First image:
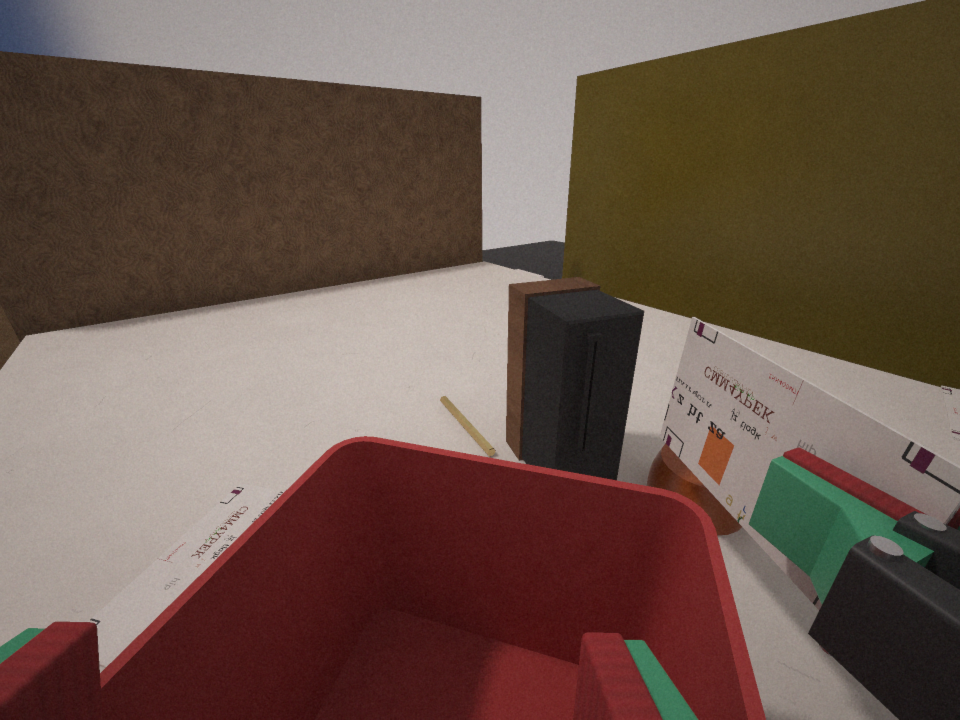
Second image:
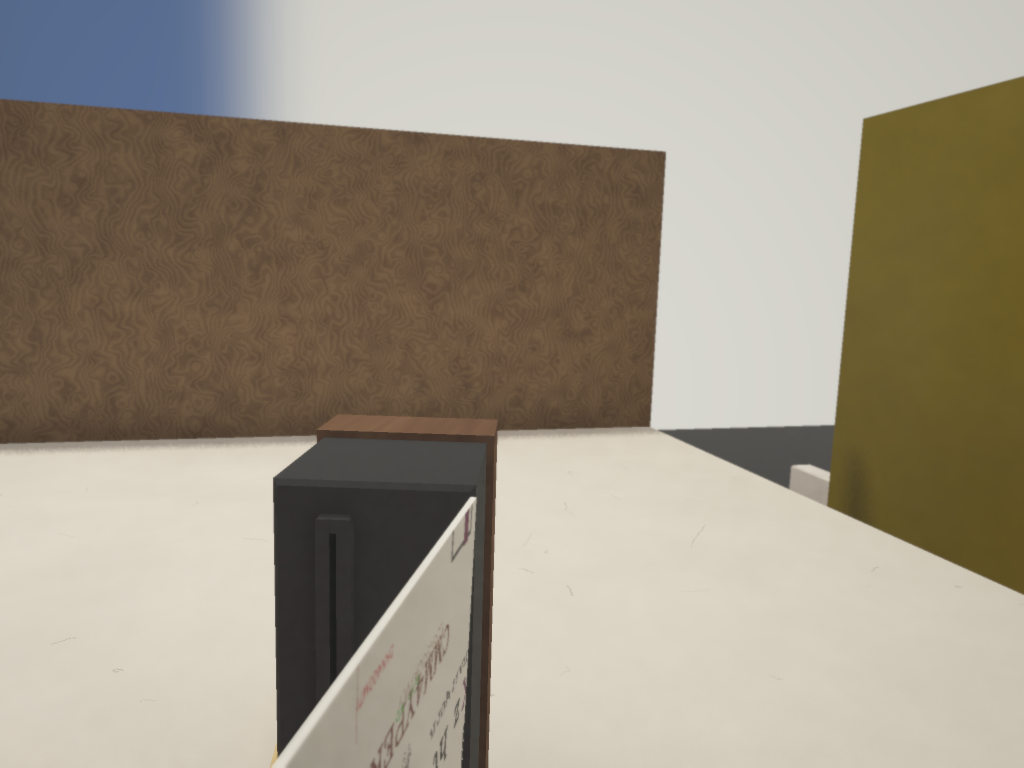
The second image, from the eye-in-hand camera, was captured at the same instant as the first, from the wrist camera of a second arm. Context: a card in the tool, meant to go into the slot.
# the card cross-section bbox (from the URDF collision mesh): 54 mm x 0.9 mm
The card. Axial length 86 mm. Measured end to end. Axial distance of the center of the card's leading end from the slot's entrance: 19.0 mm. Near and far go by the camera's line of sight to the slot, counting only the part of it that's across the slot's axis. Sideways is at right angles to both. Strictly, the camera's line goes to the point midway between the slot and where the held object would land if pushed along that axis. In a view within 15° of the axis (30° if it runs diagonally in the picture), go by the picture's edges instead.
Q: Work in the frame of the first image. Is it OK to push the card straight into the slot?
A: Not yet. Tilt the card's rear end 7° toward the top of the picture and 6° further from the camera, pivoting on its tip. Shift the card 27 mm toward the bottom of the picture and 11 mm nearer to the camera. Then push it straight in.
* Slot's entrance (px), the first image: [589, 399]
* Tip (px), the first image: [675, 380]
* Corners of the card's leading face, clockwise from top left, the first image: [690, 320], [693, 320], [661, 433], [659, 433]
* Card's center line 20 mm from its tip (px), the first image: [708, 408]
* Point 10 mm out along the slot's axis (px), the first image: [602, 411]
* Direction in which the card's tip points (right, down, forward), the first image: [-0.18, -0.44, 0.88]
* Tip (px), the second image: [465, 661]
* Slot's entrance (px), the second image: [333, 675]
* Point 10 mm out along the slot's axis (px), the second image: [318, 705]
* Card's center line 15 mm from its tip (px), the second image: [439, 718]
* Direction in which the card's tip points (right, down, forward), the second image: [0.18, -0.17, 0.97]
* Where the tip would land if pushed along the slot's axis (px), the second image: [473, 608]
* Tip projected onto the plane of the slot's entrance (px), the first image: [643, 361]
